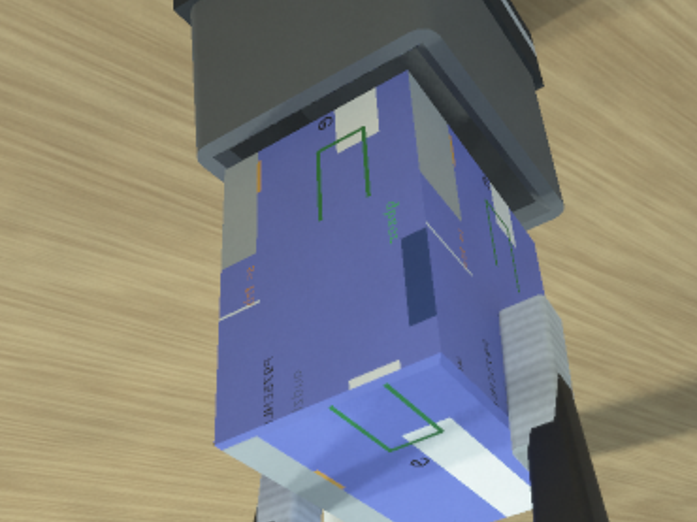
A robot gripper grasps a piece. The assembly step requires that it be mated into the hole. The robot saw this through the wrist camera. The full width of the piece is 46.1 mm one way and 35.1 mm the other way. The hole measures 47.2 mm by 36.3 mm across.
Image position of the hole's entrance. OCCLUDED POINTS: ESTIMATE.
(395, 186)

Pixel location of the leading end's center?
(389, 205)

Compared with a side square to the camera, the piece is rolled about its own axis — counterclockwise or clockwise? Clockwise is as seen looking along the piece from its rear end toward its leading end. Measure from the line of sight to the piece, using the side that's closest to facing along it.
counterclockwise

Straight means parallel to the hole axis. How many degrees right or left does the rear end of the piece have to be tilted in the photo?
2.4° right.

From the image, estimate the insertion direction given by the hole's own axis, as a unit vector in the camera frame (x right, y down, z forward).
[-0.15, -0.90, 0.42]

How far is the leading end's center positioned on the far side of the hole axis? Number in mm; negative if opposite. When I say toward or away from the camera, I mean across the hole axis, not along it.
-1.3

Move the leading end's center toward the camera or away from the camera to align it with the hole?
away

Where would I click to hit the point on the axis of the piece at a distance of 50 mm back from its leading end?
(412, 451)

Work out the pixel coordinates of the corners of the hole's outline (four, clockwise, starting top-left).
(229, 158), (417, 57), (538, 209), (379, 279)

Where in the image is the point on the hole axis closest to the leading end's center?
(399, 208)

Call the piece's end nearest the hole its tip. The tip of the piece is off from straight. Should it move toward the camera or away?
toward

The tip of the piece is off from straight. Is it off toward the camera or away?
away

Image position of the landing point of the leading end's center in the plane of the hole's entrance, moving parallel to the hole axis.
(386, 182)

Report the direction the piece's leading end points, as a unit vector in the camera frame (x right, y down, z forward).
[-0.10, -0.84, 0.53]

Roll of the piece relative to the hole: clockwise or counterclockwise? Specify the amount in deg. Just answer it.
0.0 deg

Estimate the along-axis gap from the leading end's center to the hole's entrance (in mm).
5.1 mm

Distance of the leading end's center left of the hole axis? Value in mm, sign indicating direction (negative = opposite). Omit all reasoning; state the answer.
1.5

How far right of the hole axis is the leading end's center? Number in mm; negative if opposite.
-1.5

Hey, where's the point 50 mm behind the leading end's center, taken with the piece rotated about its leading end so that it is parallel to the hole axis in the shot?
(429, 466)

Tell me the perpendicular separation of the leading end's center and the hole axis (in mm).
2.0 mm

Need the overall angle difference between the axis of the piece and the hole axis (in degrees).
7.5 deg
